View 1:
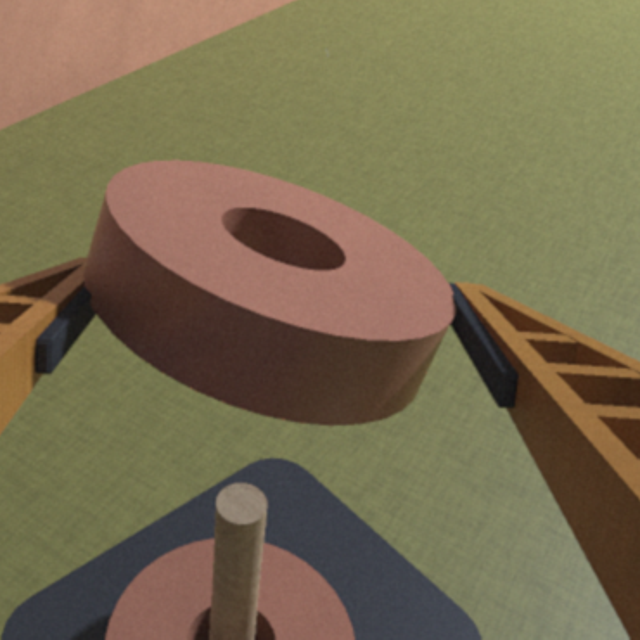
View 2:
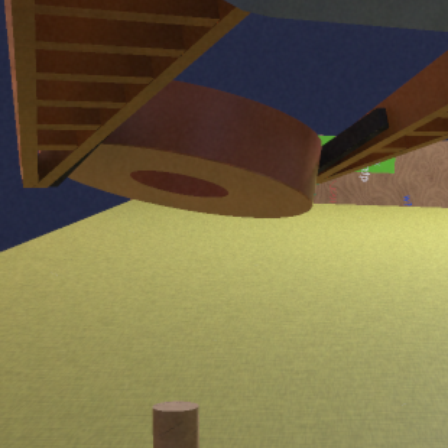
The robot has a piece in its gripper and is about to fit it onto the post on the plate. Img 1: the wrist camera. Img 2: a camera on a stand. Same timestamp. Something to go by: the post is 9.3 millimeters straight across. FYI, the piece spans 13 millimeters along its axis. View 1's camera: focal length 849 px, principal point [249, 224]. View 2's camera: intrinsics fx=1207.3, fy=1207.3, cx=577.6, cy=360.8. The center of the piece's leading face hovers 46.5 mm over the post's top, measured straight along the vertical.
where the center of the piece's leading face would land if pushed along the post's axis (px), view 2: [183, 410]
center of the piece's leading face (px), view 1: [255, 314]
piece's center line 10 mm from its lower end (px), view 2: [187, 136]
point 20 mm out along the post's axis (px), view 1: [247, 423]
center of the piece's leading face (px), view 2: [179, 184]
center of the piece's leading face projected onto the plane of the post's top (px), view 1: [240, 520]
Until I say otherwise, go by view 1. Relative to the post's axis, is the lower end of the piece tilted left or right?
left
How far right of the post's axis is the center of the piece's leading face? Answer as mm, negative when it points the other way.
0
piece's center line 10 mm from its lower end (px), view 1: [276, 256]
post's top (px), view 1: [241, 503]
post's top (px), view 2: [175, 406]
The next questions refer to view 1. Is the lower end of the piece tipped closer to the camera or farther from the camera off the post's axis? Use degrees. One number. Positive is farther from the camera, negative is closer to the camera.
-10
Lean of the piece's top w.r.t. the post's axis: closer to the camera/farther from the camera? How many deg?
10° farther
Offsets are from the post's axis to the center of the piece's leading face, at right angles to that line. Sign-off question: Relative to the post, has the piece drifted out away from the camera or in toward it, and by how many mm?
In toward the camera, 4 mm
